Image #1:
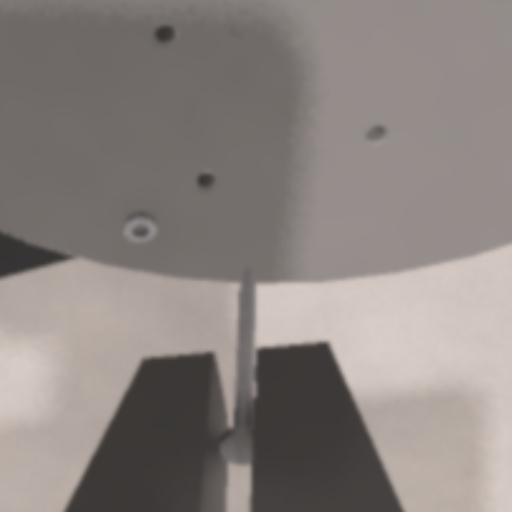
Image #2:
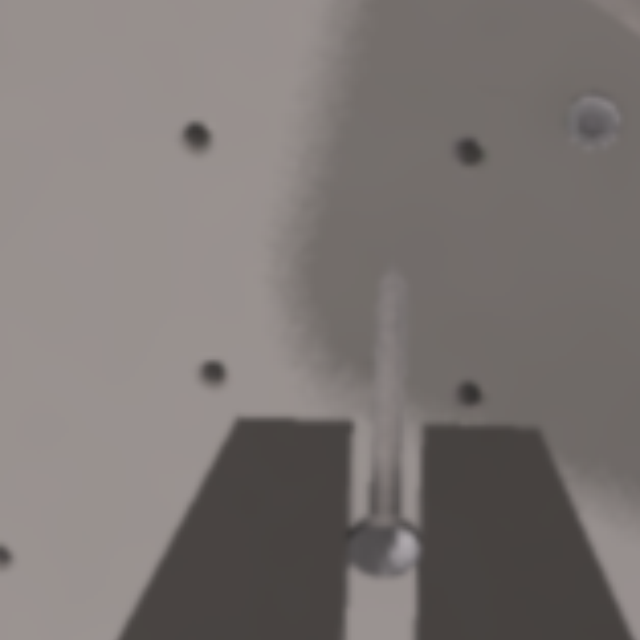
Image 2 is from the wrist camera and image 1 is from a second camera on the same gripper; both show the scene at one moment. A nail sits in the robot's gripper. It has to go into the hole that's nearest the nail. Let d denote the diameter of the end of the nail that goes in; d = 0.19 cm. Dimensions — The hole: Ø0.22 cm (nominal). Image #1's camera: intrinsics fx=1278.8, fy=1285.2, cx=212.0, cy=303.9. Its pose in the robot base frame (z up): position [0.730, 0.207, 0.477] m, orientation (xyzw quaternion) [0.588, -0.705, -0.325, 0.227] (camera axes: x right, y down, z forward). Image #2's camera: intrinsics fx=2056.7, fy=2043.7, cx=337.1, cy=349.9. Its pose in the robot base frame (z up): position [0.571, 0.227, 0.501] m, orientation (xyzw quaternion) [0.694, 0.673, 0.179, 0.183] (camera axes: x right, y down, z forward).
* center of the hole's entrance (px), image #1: [206, 182]
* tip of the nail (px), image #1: [248, 267]
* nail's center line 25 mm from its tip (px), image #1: [242, 427]
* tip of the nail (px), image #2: [393, 263]
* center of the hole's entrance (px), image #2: [468, 155]
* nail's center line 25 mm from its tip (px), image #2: [384, 517]
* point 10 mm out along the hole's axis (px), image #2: [443, 214]
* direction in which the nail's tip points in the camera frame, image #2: [0.04, -0.62, 0.79]
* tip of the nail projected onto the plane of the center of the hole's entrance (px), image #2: [439, 162]
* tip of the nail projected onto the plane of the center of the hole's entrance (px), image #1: [222, 172]

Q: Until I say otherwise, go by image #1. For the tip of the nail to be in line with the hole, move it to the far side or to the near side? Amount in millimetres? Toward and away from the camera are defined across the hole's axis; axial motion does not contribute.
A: far side, 0.7 mm

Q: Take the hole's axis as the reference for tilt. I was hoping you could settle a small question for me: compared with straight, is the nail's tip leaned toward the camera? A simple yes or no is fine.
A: No

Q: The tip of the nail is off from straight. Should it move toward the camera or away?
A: toward

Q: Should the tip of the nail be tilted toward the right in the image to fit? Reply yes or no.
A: no

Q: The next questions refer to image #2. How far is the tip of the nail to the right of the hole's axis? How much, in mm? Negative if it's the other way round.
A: -1.7

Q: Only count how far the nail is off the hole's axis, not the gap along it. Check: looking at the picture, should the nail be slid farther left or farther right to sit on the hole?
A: Farther right

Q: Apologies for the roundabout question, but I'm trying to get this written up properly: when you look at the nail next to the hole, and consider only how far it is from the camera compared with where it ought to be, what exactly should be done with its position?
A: Move it closer to the camera

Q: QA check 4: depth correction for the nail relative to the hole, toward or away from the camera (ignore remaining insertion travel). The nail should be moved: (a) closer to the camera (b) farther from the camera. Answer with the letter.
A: a
